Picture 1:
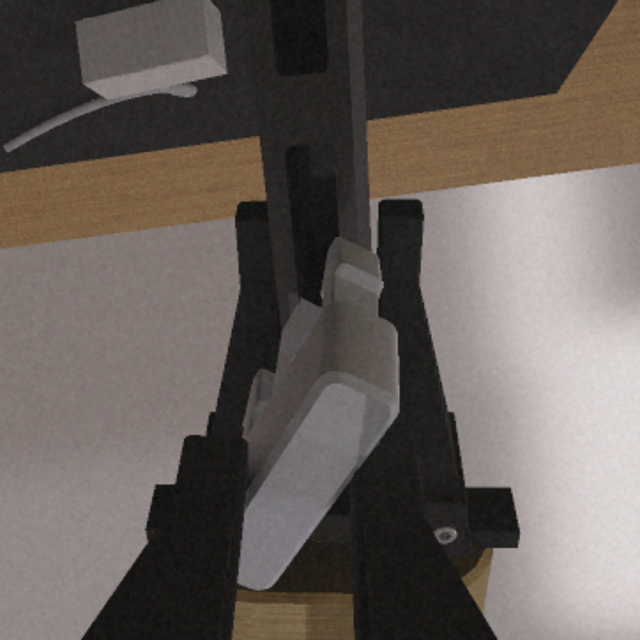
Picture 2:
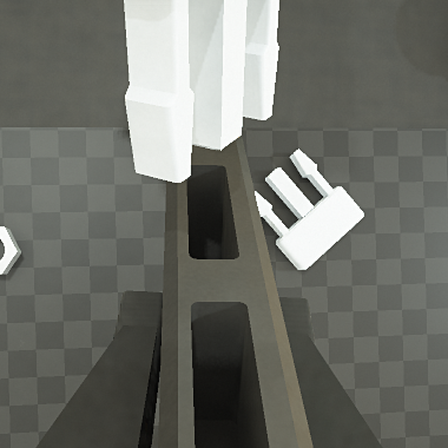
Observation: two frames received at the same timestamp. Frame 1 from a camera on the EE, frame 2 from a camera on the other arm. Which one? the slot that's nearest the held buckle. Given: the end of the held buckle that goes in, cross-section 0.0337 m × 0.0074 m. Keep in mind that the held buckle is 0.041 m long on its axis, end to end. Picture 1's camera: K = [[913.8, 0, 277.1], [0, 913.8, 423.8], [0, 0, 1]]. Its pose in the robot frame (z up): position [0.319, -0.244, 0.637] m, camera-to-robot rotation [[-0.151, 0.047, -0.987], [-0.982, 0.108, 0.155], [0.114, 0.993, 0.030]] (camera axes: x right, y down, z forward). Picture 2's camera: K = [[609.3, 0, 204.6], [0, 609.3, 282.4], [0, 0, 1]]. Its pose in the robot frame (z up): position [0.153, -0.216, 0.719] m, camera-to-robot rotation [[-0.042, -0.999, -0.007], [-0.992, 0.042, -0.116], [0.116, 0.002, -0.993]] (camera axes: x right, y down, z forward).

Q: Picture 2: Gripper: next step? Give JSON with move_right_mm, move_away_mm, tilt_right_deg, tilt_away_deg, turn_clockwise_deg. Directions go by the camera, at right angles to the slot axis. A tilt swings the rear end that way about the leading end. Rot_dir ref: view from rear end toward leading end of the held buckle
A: {"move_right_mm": 0.4, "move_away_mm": 6.3, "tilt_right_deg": 2, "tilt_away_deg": 0, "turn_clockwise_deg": -31}
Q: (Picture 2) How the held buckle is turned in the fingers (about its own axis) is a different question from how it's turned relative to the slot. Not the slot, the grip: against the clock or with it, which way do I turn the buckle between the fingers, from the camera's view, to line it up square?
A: against
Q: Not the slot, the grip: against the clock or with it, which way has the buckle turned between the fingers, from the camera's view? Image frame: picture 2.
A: with
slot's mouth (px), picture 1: [316, 244]
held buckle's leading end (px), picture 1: [312, 322]
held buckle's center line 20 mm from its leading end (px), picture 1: [304, 396]
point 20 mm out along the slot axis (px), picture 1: [313, 305]
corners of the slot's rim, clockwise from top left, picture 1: [283, 146], [333, 142], [345, 330], [301, 332]
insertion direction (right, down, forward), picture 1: [0.06, -0.61, 0.79]
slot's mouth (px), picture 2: [209, 206]
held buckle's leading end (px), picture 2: [210, 140]
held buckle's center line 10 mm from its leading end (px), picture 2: [210, 74]
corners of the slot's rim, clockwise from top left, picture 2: [186, 164], [225, 165], [240, 259], [189, 259]
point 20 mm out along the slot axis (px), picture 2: [214, 92]
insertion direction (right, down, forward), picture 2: [-0.03, 0.82, 0.58]
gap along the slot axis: 15 mm
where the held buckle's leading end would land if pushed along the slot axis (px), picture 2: [206, 223]
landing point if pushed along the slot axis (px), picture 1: [314, 277]
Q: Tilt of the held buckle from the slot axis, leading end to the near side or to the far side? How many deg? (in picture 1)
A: 0 deg
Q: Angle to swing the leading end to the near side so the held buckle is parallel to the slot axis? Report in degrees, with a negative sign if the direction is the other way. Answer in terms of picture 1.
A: 0
